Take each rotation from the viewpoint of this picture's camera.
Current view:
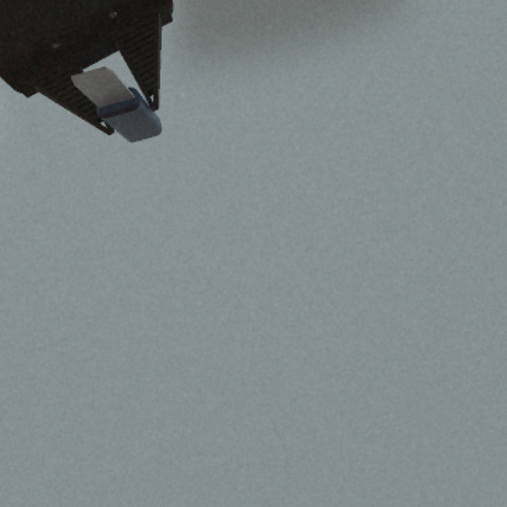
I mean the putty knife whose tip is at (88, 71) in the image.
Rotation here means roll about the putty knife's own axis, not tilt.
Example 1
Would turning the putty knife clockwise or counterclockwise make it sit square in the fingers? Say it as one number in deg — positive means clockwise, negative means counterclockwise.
-15.5
